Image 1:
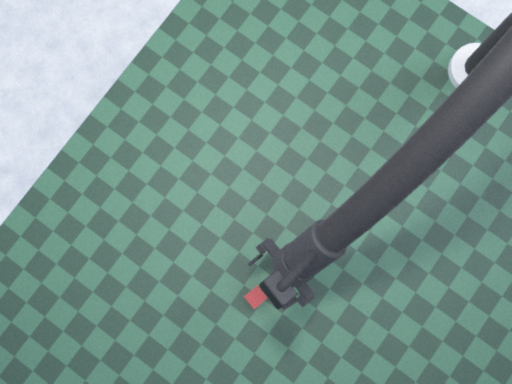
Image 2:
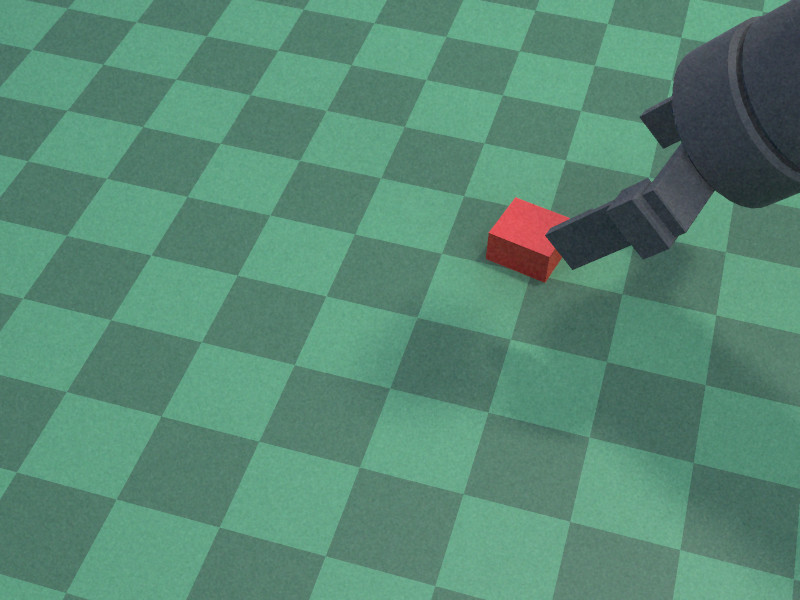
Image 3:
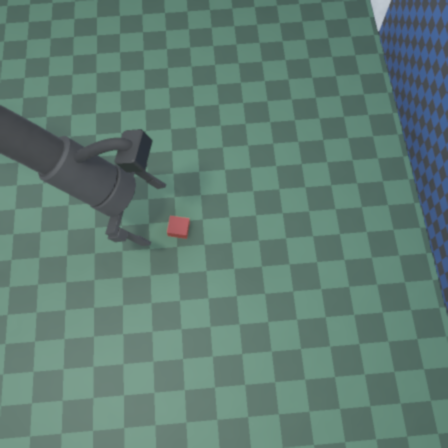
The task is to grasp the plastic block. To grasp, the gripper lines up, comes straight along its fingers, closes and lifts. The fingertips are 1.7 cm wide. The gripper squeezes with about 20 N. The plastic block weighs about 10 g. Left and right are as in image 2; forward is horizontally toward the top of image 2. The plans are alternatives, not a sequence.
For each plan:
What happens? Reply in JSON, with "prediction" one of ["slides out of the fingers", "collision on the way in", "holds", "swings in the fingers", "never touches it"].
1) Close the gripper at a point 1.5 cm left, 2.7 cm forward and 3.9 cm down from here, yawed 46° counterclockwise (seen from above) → {"prediction": "slides out of the fingers"}
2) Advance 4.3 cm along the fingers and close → {"prediction": "holds"}
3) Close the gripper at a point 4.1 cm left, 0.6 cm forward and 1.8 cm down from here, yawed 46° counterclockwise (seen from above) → {"prediction": "never touches it"}
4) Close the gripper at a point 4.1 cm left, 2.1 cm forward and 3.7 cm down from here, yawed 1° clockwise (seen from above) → {"prediction": "holds"}
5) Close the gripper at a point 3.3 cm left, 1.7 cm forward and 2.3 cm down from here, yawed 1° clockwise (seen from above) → {"prediction": "never touches it"}
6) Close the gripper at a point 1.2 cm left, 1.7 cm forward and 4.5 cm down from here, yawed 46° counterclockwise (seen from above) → {"prediction": "collision on the way in"}
